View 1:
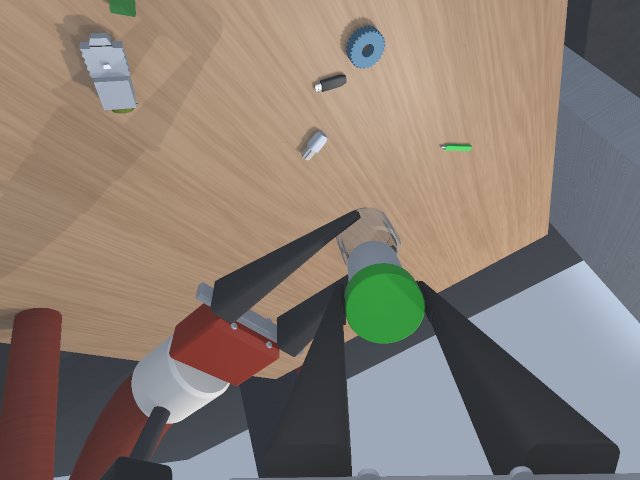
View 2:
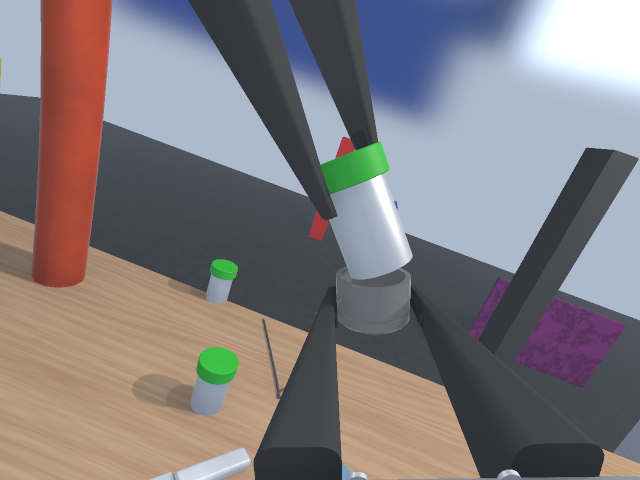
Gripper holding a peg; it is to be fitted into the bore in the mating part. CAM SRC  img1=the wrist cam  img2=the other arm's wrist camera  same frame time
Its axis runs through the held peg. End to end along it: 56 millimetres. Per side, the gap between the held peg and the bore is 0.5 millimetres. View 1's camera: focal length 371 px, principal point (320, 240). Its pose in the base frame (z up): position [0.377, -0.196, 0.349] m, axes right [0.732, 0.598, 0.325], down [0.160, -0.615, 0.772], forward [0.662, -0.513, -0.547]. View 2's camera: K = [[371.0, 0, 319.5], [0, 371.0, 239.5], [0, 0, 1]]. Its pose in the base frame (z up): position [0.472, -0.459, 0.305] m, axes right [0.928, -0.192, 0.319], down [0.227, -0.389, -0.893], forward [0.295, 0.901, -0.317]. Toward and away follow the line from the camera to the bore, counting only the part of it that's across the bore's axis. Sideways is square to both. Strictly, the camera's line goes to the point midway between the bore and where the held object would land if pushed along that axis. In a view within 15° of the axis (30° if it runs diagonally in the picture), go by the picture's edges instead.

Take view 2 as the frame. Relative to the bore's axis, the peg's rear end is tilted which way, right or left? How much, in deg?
20.0° left

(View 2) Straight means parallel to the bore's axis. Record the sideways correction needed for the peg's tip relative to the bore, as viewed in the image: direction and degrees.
Left, 20.0°

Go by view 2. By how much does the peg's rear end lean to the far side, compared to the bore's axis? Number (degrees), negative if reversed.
+0.6

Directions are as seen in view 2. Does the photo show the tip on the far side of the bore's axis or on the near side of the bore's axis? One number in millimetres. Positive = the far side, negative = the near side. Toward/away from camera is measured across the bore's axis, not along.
-4

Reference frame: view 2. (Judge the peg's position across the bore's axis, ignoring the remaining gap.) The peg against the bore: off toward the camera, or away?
toward the camera
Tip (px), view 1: (372, 264)
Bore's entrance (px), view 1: (372, 251)
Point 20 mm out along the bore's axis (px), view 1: (381, 271)
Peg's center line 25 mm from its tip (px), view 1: (377, 282)
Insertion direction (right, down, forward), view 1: [-0.16, -0.58, 0.80]
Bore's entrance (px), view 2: (372, 274)
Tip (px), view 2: (380, 264)
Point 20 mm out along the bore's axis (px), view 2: (373, 236)
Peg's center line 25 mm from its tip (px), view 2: (363, 217)
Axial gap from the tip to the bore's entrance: 7 mm
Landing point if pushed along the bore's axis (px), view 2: (380, 277)
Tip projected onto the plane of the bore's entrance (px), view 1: (369, 258)

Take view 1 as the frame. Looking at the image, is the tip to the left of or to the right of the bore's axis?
Left

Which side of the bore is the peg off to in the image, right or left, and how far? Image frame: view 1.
Left, 3 mm

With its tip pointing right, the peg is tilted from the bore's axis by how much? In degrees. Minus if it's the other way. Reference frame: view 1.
+3.2

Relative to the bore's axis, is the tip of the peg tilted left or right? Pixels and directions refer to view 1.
Right
